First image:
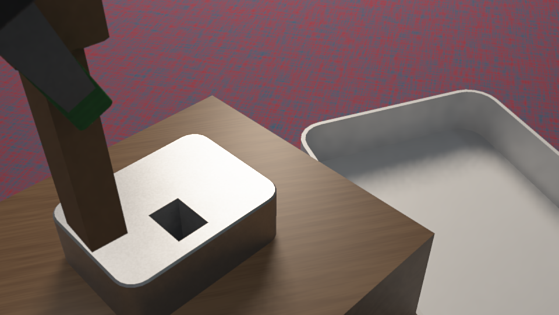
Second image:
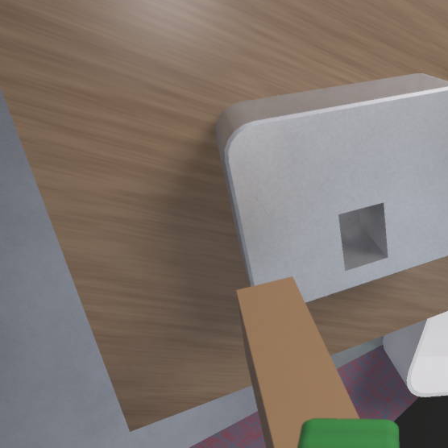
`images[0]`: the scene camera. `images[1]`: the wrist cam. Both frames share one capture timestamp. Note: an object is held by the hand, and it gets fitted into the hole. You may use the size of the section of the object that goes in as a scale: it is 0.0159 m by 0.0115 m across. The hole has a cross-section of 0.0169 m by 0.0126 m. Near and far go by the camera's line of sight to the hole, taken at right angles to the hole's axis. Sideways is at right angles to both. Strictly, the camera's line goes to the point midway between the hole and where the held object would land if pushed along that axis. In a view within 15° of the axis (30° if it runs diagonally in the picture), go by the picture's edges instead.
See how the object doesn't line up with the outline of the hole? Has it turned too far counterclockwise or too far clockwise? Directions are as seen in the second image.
clockwise
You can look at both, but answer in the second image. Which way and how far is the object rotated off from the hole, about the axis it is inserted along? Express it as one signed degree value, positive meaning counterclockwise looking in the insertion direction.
-4°
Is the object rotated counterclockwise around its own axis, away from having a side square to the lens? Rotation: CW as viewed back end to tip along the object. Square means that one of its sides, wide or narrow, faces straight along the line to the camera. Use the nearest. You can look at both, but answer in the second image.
no
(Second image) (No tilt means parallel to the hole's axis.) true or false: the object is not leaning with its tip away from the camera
false
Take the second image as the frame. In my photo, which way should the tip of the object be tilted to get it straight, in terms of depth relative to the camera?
Toward the camera
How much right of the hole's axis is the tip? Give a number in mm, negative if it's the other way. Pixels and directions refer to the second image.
-27.7
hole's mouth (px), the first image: [178, 218]
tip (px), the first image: [97, 229]
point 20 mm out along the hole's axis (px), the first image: [172, 174]
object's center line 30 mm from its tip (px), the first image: [74, 148]
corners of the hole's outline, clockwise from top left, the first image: [148, 215], [177, 197], [208, 222], [178, 241]
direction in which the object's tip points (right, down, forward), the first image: [0.02, 0.79, 0.61]
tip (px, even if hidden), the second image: [268, 314]
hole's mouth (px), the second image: [364, 237]
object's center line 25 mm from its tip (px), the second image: [296, 399]
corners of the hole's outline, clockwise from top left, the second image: [338, 214], [383, 202], [388, 257], [345, 271]
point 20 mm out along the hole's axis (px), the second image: [397, 276]
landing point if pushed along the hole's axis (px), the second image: [255, 273]
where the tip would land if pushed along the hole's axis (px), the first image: [107, 266]
